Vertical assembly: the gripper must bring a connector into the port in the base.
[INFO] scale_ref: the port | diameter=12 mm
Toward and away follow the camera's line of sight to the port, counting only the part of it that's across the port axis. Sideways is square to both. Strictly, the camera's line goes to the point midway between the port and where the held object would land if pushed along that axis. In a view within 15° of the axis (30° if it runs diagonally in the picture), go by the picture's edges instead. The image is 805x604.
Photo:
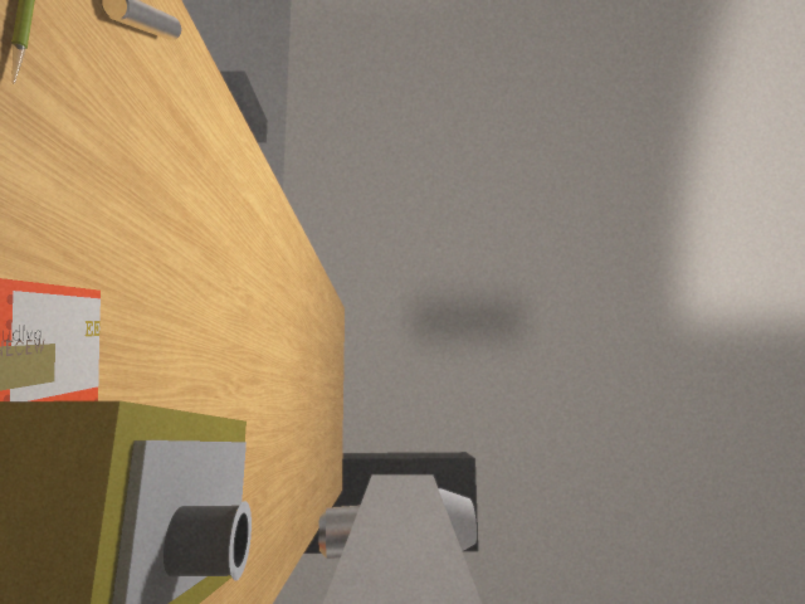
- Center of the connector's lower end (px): (320, 533)
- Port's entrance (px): (241, 539)
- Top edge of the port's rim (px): (244, 512)
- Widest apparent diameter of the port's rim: 55 px
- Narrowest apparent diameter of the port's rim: 14 px
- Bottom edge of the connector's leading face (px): (320, 551)
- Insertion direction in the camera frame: [-1.00, 0.00, -0.02]
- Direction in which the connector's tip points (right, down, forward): [-0.99, 0.04, -0.10]
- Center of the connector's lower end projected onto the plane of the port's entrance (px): (244, 534)
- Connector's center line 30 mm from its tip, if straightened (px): (441, 532)
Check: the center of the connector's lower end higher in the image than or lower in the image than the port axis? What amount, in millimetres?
Higher, 1 mm
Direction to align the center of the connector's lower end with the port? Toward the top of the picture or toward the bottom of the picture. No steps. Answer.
Down
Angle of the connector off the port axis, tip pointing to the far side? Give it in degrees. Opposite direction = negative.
-4
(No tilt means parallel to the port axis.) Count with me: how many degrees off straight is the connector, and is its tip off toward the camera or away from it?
4 degrees, toward the camera.
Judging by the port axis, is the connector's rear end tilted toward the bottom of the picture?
No
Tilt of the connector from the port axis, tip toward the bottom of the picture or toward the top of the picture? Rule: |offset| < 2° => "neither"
Down
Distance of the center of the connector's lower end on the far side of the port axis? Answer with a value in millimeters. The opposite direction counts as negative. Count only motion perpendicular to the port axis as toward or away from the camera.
+3
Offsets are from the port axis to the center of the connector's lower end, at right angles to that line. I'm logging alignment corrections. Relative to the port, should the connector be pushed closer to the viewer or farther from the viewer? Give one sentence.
It should be pushed closer to the viewer.
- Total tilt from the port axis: 5°
